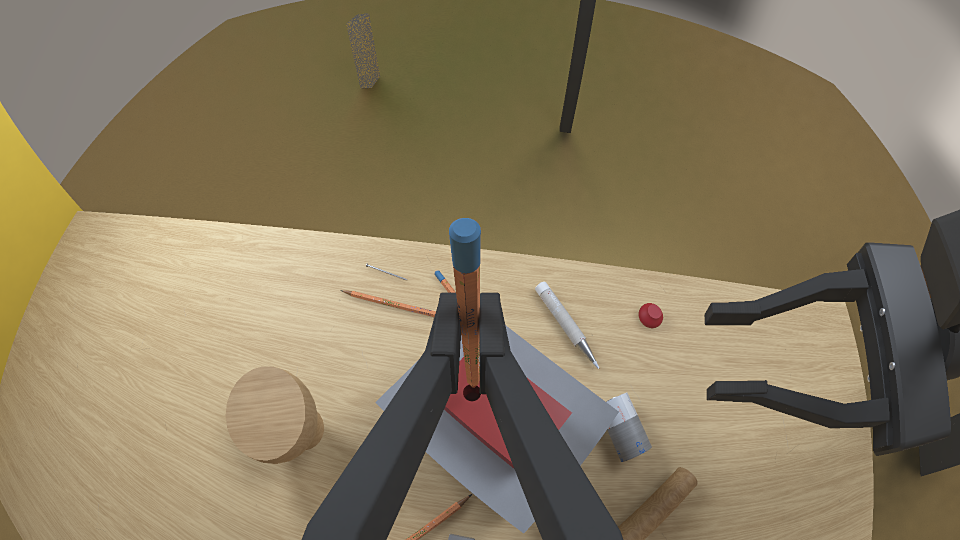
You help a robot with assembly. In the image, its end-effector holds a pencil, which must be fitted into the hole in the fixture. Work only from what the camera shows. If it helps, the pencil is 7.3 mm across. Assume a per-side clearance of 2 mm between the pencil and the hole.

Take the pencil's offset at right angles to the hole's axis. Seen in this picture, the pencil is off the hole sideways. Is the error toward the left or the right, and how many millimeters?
Toward the right, 1.3 mm
